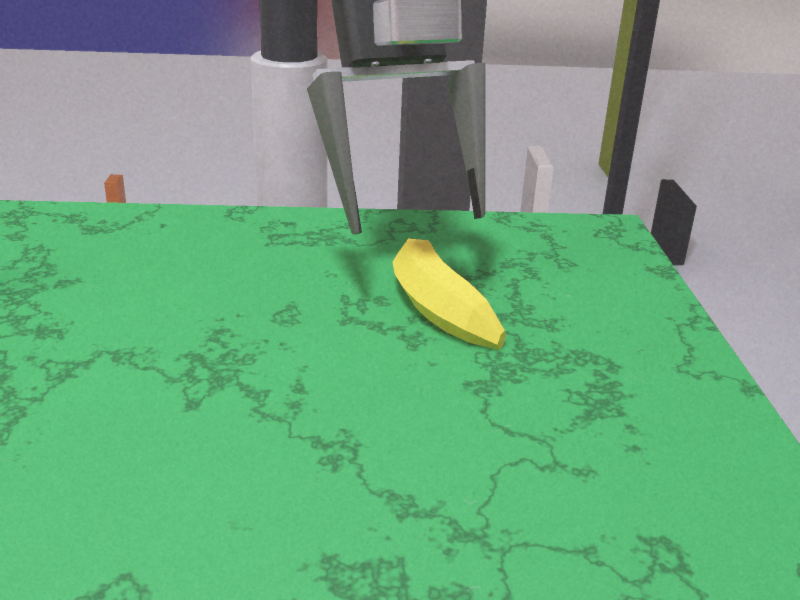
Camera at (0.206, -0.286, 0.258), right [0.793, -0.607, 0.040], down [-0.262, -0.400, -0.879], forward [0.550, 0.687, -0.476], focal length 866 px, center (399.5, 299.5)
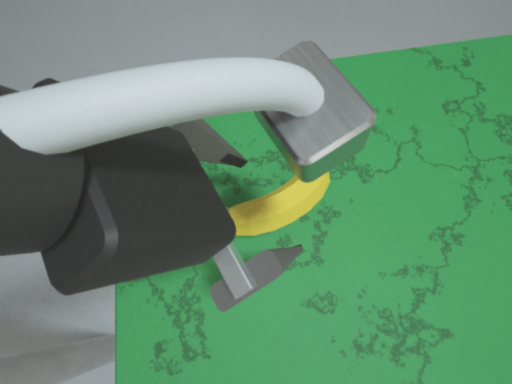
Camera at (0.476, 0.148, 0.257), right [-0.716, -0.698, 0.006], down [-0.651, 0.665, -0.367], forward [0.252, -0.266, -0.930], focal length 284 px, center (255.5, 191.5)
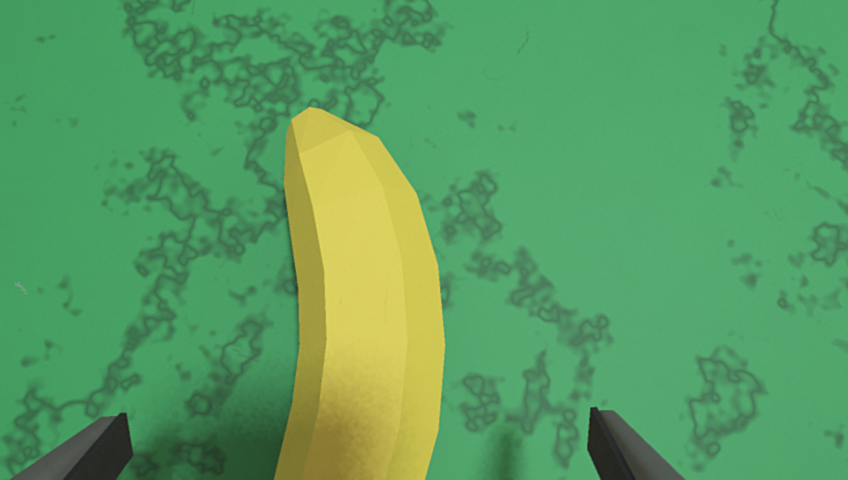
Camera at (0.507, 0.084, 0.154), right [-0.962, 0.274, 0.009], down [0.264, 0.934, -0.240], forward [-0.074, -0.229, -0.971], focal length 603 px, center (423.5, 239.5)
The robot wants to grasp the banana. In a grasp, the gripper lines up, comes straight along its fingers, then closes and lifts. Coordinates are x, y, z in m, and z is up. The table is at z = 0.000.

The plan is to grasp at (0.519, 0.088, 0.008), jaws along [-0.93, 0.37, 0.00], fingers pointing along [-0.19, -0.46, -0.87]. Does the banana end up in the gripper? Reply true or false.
true
